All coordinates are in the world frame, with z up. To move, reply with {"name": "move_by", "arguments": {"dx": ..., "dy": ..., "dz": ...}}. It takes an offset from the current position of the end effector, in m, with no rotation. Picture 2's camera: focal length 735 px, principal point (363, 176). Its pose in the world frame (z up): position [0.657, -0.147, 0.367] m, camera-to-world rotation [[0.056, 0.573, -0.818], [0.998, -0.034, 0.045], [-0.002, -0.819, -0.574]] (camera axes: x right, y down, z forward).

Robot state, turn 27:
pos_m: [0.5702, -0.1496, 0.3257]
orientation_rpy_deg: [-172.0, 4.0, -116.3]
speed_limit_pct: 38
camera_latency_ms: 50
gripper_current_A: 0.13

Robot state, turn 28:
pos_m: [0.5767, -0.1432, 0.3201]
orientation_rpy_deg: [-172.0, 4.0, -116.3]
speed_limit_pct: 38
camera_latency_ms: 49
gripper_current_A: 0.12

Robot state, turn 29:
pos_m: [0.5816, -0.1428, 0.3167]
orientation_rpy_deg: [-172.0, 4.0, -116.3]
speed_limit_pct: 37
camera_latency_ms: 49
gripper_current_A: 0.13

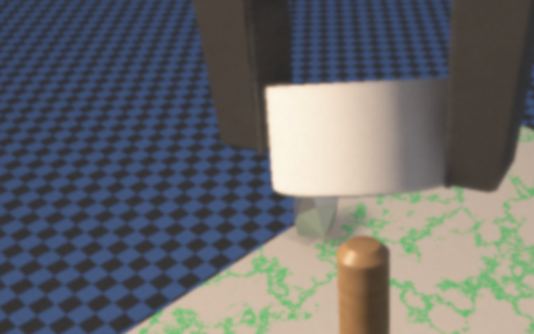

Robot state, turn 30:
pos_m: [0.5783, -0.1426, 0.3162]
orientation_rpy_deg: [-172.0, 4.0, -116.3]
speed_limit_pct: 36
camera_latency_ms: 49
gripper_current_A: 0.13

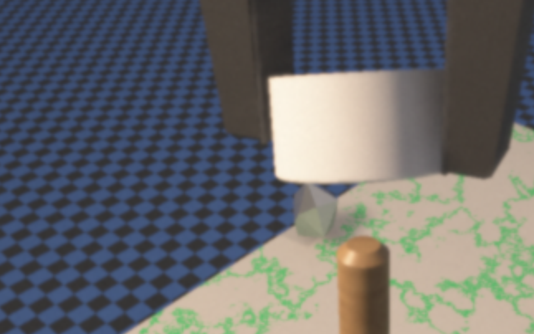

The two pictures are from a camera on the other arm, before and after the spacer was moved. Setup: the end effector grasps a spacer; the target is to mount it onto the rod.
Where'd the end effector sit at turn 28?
[0.5767, -0.1432, 0.3201]

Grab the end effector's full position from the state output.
[0.5783, -0.1426, 0.3162]

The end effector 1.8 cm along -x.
{"name": "move_by", "arguments": {"dx": -0.0180, "dy": 0.0000, "dz": 0.0000}}

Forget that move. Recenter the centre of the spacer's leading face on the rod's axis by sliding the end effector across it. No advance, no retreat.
{"name": "move_by", "arguments": {"dx": 0.0014, "dy": -0.0005, "dz": 0.0002}}
